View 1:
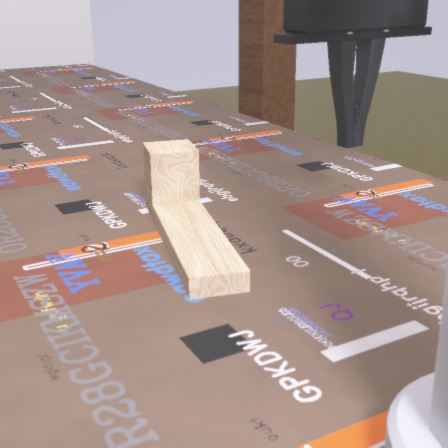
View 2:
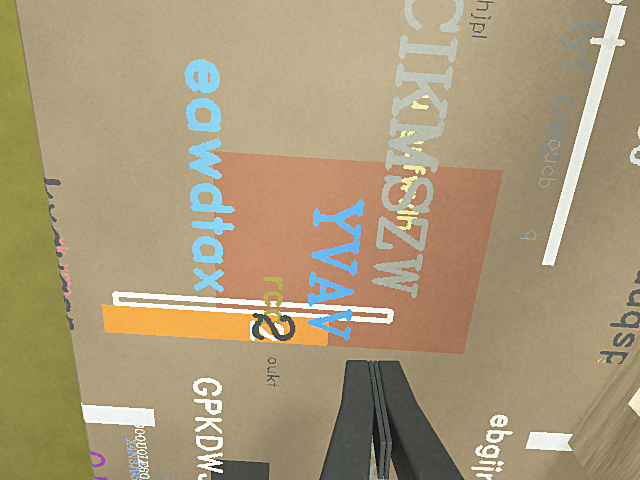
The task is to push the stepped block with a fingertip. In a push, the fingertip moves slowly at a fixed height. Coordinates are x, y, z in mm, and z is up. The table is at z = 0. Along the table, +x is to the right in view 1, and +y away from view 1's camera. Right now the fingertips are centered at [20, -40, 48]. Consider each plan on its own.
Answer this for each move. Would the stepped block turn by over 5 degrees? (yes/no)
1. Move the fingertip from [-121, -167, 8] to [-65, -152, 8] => yes
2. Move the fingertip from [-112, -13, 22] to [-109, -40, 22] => no
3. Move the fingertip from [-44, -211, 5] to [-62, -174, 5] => no
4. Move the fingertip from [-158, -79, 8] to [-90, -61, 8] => yes
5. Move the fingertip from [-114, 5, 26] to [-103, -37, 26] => no
